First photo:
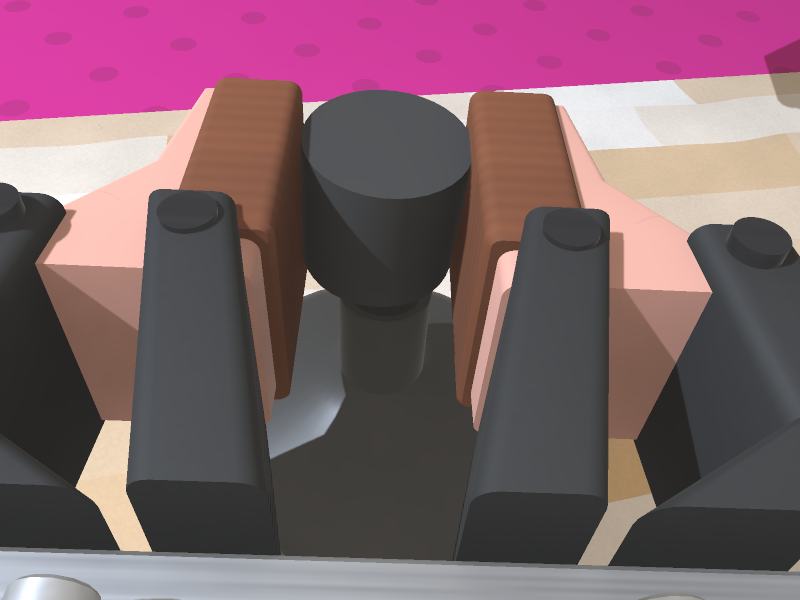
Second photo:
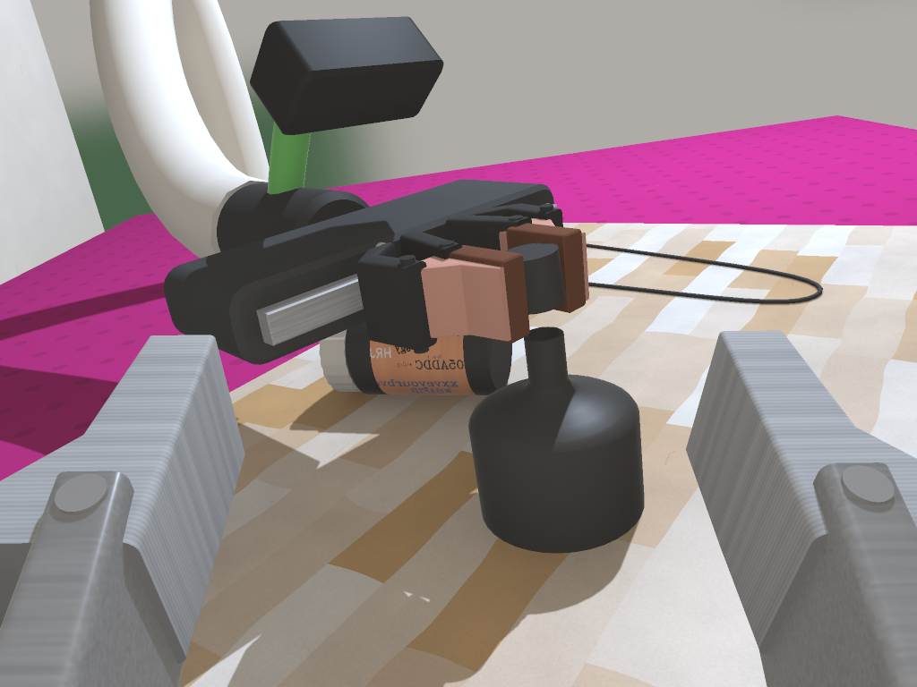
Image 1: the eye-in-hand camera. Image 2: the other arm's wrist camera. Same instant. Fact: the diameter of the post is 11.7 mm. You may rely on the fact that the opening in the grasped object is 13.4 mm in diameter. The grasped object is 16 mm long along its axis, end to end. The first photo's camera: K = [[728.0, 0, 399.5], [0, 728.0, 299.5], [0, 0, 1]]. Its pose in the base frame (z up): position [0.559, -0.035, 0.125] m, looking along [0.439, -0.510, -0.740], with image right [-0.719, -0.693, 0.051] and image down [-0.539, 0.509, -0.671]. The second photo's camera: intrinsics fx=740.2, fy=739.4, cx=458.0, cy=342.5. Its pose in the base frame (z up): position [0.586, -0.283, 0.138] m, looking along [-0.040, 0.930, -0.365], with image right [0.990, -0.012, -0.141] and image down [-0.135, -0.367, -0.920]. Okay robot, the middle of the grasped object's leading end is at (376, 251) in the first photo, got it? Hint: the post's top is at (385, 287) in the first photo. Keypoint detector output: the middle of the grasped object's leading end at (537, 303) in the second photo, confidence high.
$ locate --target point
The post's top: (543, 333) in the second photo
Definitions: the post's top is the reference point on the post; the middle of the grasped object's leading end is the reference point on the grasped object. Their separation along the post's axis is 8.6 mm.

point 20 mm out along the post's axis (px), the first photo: (392, 158)
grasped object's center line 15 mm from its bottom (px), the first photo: (387, 146)
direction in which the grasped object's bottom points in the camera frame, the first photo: [-0.09, 0.64, 0.76]
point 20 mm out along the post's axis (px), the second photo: (536, 268)
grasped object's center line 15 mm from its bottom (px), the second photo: (528, 254)
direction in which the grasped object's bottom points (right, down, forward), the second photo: [0.20, 0.91, 0.37]
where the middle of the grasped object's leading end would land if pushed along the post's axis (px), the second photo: (540, 331)
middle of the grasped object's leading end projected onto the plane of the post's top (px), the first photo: (375, 301)
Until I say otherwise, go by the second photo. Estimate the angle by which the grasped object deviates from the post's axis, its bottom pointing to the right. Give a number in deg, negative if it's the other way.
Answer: 3
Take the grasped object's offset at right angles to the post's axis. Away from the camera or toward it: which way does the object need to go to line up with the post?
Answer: toward
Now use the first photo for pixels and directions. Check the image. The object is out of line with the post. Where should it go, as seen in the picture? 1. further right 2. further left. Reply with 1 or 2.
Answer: 1
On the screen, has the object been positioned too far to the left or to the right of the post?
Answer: It has been positioned too far to the left.
